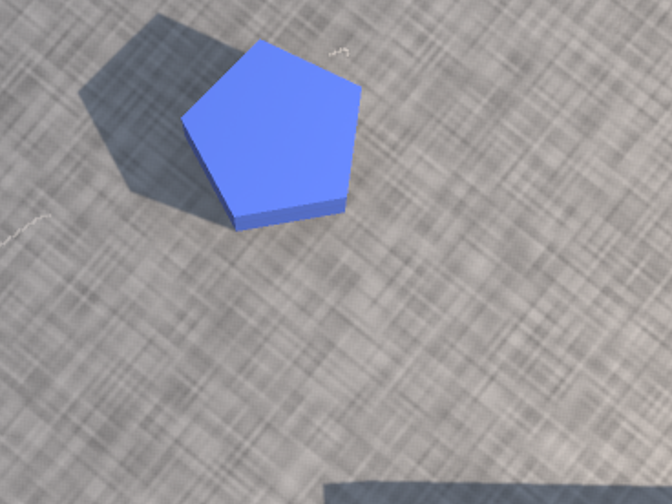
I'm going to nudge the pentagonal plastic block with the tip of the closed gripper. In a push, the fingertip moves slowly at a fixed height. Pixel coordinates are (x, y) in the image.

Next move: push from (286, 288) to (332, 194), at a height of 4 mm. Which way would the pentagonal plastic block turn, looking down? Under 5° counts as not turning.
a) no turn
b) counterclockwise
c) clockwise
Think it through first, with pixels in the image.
In the image, it goes mostly up.
The center of mass is at (277, 140). Projected to the push's height, it's at (277, 145).
The push's line passes right of the center of mass.
Pushing up, right of the center of mass, turns it counterclockwise.
Answer: b
